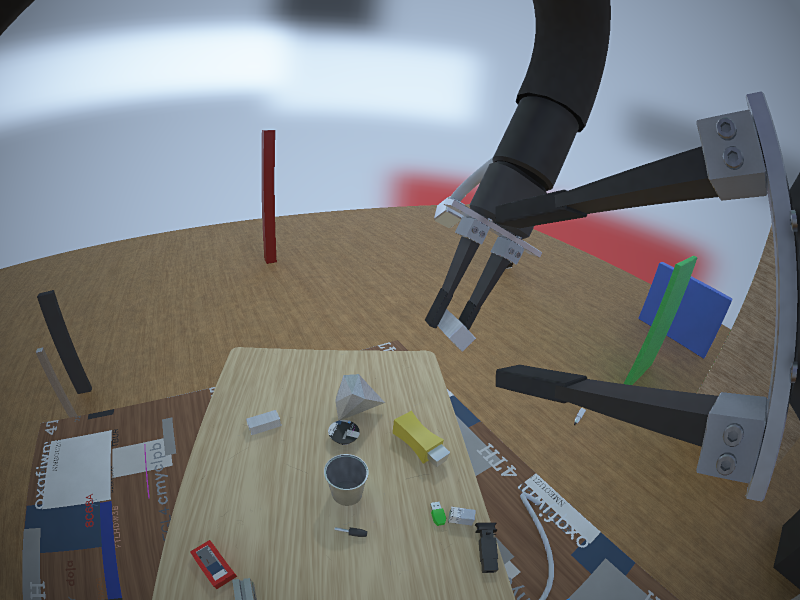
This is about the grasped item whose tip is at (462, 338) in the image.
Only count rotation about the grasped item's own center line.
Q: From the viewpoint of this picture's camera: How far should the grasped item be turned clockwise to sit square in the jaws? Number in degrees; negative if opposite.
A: -20.9
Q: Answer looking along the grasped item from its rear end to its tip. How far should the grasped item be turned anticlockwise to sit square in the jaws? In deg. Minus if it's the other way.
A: -20.9
